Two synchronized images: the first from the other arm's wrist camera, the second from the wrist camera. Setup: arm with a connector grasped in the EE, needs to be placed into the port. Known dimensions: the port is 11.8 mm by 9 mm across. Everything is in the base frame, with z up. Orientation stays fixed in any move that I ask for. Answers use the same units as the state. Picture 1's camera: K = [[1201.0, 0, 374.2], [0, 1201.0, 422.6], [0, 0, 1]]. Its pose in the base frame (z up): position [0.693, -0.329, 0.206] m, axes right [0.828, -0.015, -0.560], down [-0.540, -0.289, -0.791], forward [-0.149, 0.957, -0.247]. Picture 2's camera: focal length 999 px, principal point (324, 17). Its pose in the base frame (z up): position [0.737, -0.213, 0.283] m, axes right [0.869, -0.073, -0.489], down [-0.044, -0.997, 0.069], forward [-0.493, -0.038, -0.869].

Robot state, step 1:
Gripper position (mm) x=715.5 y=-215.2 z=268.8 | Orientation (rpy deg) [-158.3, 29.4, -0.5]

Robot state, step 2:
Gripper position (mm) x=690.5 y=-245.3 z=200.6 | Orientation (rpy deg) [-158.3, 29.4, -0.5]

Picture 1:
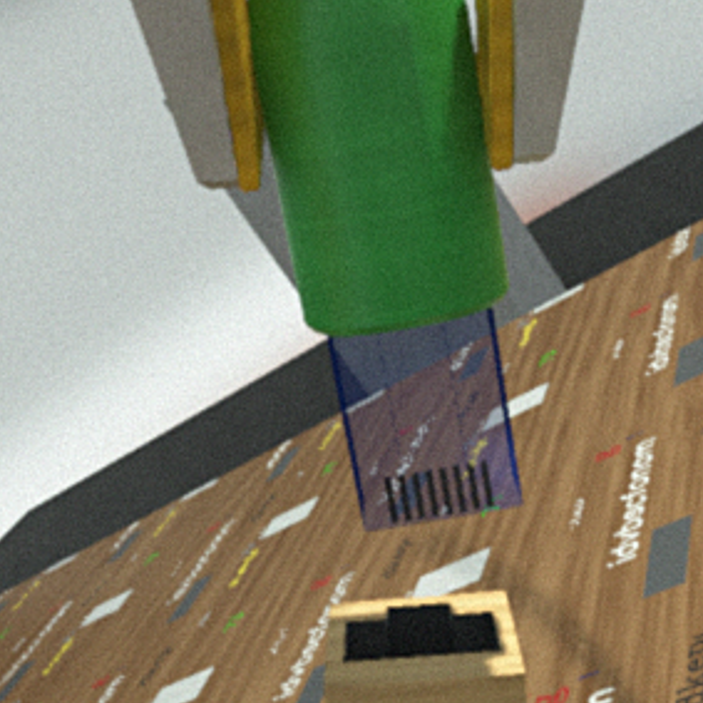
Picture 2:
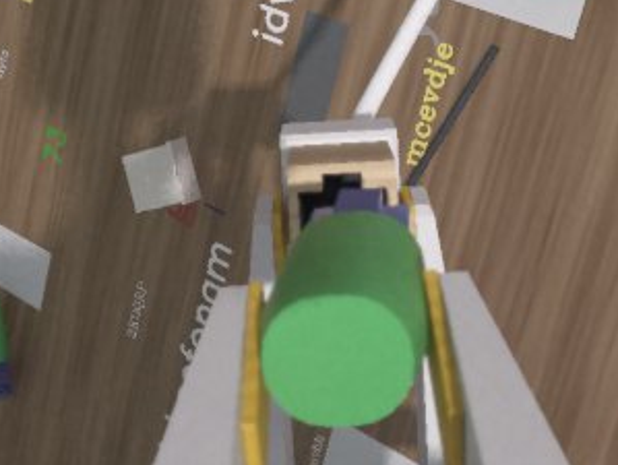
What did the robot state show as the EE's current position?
x=690.5 y=-245.3 z=200.6
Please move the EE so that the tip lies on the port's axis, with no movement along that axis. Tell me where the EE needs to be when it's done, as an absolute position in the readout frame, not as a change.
x=688.5 y=-245.5 z=201.7
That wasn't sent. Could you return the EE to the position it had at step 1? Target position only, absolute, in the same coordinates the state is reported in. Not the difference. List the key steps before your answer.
Now at x=690.5 y=-245.3 z=200.6
Move by x=25.0 y=30.1 z=68.2
x: 690.5 + 25.0 = 715.5
y: -245.3 + 30.1 = -215.2
z: 200.6 + 68.2 = 268.8
Answer: x=715.5 y=-215.2 z=268.8
